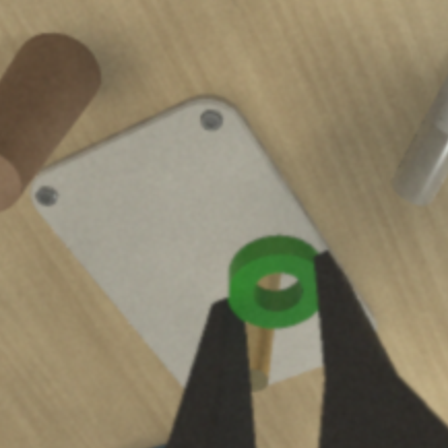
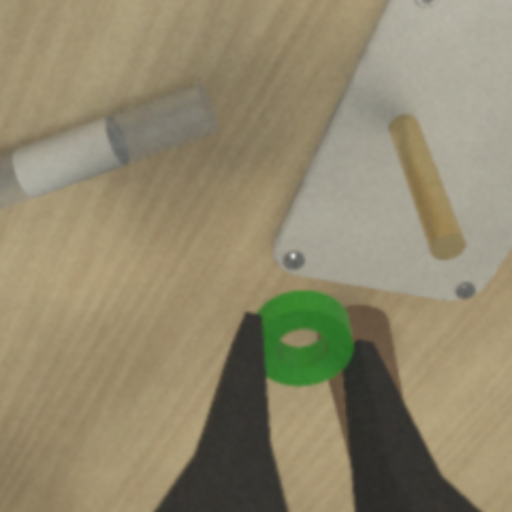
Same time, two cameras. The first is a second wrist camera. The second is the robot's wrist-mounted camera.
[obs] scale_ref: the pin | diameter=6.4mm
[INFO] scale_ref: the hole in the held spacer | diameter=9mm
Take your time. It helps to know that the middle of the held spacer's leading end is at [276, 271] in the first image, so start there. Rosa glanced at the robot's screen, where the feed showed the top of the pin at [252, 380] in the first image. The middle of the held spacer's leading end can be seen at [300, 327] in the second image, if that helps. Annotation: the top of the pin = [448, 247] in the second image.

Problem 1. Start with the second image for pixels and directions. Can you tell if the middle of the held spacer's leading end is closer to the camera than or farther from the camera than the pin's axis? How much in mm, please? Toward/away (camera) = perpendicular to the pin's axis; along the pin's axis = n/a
farther, 9.0 mm

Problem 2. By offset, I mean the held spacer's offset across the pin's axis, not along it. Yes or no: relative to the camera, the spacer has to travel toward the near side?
Yes

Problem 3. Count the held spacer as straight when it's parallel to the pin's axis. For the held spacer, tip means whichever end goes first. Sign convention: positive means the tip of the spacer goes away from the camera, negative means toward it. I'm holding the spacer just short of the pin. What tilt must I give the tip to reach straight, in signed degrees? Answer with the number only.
-8

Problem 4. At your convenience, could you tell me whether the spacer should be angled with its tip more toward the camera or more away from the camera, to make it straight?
Toward

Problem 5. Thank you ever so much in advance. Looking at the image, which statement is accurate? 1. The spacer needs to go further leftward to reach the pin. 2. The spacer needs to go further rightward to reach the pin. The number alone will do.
2

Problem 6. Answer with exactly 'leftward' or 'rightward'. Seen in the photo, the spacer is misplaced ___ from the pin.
leftward
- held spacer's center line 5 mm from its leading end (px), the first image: [277, 290]
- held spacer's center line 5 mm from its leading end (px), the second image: [302, 347]
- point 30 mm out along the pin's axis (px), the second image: [501, 390]
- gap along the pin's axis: 1.4 mm
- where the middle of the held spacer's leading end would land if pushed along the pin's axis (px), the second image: [299, 321]
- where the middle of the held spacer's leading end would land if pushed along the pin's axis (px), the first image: [276, 266]

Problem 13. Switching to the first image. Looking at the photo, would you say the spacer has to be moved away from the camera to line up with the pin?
Yes

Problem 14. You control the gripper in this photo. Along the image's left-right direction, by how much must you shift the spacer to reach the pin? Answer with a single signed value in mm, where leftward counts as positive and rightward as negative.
+1.6 mm
